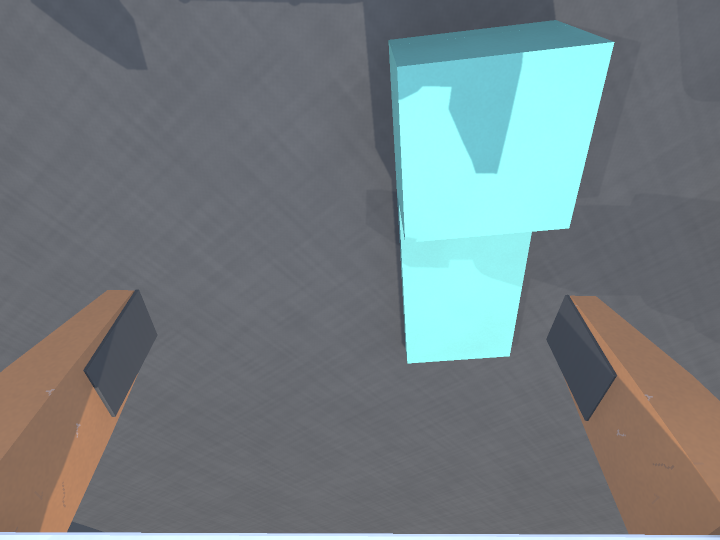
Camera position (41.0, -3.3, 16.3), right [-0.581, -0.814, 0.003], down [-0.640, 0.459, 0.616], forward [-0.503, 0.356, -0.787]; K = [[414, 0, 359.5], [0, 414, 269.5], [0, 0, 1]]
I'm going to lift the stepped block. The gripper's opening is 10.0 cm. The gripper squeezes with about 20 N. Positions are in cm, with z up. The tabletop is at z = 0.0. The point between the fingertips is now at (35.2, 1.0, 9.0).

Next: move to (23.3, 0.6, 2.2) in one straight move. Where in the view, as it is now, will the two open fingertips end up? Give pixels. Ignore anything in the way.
(399, 354) and (591, 356)

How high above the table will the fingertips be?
2.2 cm

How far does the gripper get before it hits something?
All the way
